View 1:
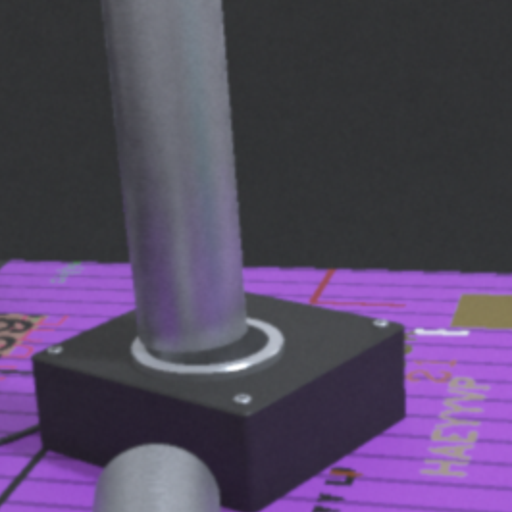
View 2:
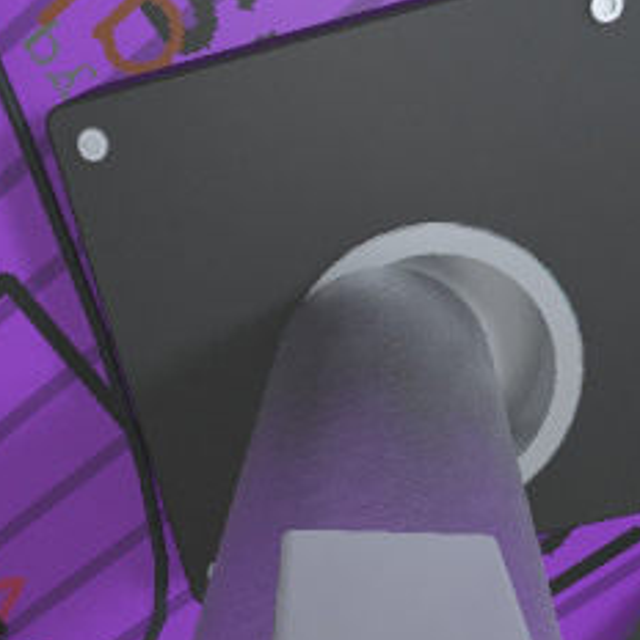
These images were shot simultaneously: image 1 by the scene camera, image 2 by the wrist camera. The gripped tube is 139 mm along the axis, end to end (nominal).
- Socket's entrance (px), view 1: (206, 342)
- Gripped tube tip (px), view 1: (192, 333)
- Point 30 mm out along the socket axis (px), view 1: (199, 233)
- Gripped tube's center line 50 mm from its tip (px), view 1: (175, 148)
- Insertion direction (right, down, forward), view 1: [0.07, 0.91, 0.42]
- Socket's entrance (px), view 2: (432, 380)
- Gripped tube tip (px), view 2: (382, 378)
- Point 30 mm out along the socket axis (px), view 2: (449, 450)
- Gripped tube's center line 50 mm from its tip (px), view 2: (379, 511)
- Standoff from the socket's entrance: 0.7 mm
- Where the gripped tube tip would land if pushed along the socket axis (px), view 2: (382, 376)
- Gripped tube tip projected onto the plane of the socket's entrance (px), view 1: (193, 335)
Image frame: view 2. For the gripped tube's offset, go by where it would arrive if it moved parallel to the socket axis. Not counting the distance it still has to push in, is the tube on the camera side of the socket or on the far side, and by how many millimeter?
On the camera side, 1.8 mm.
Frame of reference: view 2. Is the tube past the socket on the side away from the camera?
No
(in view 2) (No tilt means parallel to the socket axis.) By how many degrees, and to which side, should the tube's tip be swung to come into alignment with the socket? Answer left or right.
2.2 degrees, left
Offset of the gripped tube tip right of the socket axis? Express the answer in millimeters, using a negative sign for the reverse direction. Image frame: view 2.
-6.6
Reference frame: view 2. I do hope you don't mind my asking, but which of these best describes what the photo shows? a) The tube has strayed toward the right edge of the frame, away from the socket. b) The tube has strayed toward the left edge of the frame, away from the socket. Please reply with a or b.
b
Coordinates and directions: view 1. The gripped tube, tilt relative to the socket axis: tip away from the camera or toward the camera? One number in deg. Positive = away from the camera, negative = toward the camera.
-1.7
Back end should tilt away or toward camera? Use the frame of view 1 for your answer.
toward
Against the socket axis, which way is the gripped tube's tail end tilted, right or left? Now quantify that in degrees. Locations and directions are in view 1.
Left, 1.4 deg
